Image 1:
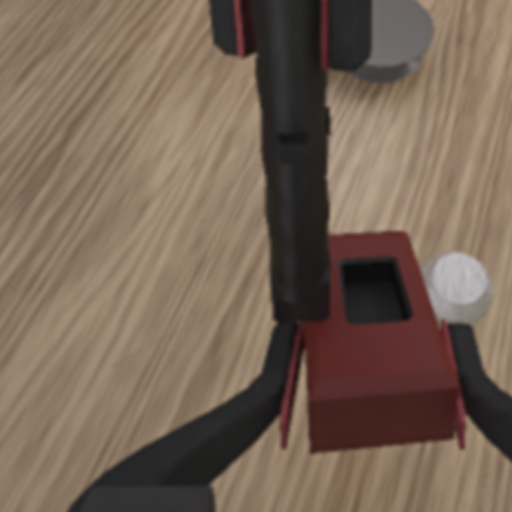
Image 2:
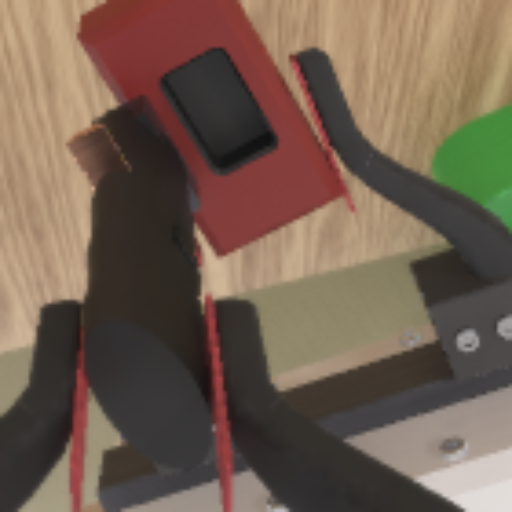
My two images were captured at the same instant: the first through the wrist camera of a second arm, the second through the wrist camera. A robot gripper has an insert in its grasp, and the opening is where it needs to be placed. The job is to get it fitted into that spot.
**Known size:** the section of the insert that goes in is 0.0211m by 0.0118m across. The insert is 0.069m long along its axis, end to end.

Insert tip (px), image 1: [301, 290]
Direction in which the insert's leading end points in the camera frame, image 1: [-0.02, 0.89, 0.45]
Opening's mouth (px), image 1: [373, 287]
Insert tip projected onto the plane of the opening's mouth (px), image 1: [301, 291]
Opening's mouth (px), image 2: [219, 113]
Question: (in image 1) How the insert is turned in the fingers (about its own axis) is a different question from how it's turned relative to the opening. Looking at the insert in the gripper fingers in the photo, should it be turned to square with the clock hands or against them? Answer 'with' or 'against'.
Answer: with
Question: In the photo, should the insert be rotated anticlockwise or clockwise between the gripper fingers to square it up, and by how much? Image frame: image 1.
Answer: It should be rotated 28° clockwise between the fingers.
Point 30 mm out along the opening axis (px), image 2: [233, 188]
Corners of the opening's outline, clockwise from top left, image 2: [160, 81], [219, 48], [277, 144], [218, 174]
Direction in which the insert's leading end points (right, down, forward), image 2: [0.01, -0.32, 0.95]
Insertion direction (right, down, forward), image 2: [0.01, -0.31, 0.95]
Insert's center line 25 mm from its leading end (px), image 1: [297, 188]
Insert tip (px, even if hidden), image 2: [144, 151]
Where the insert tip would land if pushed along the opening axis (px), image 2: [144, 151]
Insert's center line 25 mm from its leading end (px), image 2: [145, 217]
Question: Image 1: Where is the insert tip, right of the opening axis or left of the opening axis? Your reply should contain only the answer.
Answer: Left
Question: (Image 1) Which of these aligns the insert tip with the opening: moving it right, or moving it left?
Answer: Right
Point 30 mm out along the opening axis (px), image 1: [376, 164]
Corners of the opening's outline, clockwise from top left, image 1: [341, 260], [393, 257], [410, 318], [350, 322]
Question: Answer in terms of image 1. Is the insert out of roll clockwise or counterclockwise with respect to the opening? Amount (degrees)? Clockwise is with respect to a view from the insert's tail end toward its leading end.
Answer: 1° clockwise
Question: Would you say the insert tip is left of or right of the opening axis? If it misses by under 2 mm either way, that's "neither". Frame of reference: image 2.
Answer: Left
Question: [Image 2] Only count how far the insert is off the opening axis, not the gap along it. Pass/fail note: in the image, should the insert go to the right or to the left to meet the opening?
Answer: To the right
